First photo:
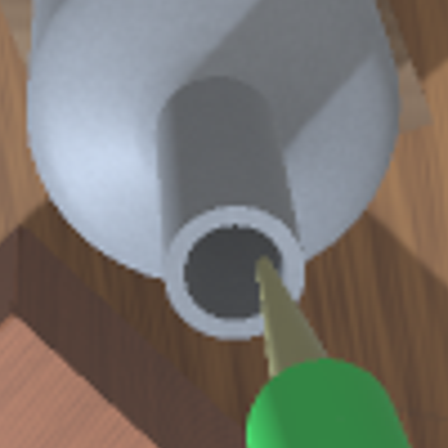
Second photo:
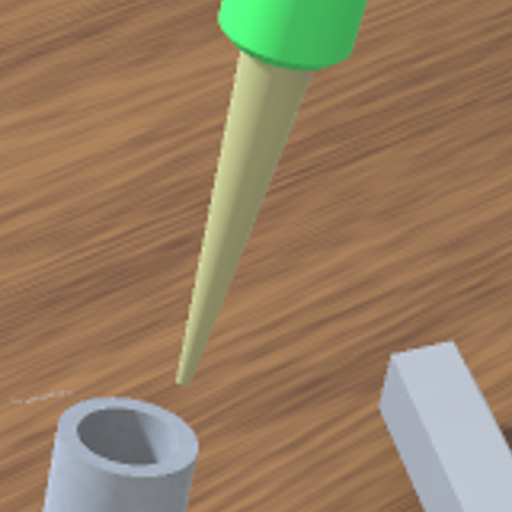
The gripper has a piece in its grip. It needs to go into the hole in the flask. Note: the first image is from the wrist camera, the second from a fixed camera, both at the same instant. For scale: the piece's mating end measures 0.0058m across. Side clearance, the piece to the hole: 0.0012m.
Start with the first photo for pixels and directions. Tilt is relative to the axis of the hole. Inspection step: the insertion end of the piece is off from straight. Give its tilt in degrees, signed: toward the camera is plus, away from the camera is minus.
-2.4°
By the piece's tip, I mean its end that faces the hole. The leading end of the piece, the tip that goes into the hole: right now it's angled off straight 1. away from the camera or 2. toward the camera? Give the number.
1
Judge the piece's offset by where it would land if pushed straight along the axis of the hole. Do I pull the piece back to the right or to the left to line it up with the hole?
left
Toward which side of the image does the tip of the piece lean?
Left
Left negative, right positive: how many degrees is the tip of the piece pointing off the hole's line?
-3.7°
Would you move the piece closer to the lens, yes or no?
No
